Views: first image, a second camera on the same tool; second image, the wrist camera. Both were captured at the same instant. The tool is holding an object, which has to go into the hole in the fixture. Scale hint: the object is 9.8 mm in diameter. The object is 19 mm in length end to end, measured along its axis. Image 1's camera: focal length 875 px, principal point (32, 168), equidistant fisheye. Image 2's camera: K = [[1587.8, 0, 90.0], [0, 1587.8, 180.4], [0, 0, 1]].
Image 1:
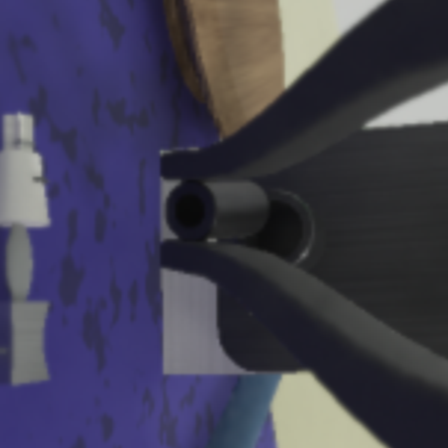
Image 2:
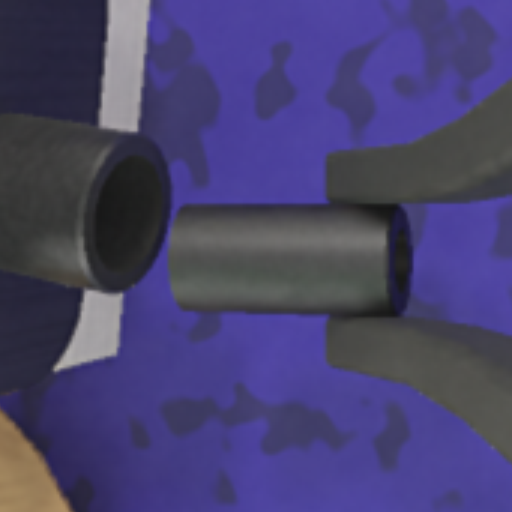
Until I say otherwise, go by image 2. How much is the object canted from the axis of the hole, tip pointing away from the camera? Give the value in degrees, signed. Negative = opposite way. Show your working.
If it were straight, the object would be seen about 59° from end-on
It's seen about 70° from end-on
Its tail end leans 70 - 59 = 11° away from the camera, so its tip points toward the camera
=> -11
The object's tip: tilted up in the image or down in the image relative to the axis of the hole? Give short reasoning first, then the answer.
Tip at (187, 257)
10 mm back along its center line: (294, 259)
If it were straight, that would be at (284, 277)
The difference has a component of 20.2 px up in the image
At about 11.48 px/mm, that's 20.2 / 11.48 = 1.8 mm
Its tail end leans asin(1.8 / 10) = 10° that way, so its tip points down in the image
=> Down
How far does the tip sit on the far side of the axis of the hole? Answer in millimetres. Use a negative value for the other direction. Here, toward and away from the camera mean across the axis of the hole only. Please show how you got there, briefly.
Image 2: tip at (187, 257), hole at (129, 214)
Image 1: tip at (244, 208), hole at (273, 230)
Let g be the gap along the axis, d the offset away from image 2's camera, and s the offset downward in image 2
s ≈ 2.8 mm
In image 2 it looks 5.9 mm out along the axis: 0.84 g + 0.55 d - 0.01 s = 5.9
In image 1 it looks 6.4 mm out along the axis: 0.24 g + 0.91 d + 0.33 s = 6.4
Solving: g = 3.8 mm, d = 5.0 mm
=> 5.0
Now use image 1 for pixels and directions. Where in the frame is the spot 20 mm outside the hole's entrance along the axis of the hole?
(246, 215)
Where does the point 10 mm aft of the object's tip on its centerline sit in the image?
(217, 209)
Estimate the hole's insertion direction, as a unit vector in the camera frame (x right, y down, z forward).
[0.47, 0.18, 0.87]
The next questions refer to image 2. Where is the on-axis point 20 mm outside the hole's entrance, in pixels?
(330, 253)
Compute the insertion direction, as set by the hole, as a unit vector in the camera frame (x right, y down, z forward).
[-0.81, -0.15, 0.57]
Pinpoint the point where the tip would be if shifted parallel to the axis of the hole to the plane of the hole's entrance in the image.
(152, 250)
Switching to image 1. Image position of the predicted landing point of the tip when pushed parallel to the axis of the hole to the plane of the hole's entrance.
(249, 211)
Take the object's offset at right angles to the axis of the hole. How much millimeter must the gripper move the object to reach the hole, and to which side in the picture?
4.4 mm to the right
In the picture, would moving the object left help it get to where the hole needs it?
No
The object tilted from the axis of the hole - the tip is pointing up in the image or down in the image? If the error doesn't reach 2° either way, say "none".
Up
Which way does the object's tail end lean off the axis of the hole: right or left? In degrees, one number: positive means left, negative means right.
12
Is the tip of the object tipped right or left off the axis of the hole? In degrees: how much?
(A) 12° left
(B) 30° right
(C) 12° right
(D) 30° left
C
